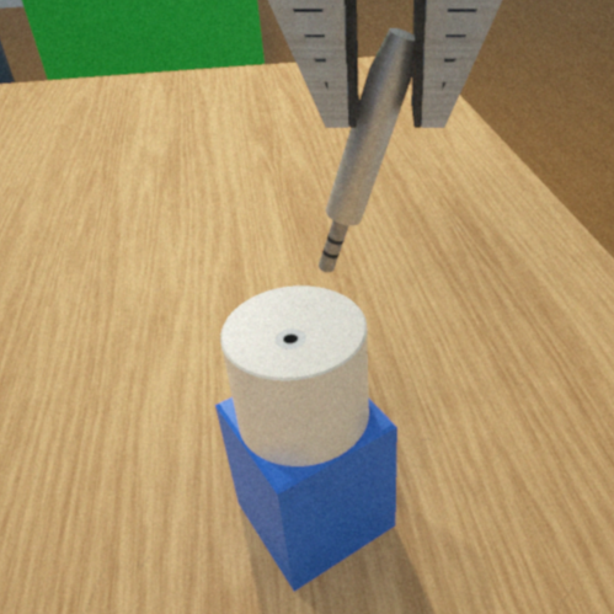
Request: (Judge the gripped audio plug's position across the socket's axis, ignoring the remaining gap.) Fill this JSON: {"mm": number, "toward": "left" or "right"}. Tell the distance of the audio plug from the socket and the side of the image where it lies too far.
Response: {"mm": 9, "toward": "right"}

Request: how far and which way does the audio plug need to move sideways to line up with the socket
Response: 9 mm left

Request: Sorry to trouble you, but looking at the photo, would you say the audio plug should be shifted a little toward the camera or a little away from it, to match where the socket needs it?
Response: away

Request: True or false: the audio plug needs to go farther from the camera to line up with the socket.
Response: True

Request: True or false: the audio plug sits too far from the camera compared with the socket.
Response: False

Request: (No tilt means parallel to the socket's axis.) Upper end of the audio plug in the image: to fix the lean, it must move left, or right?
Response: left
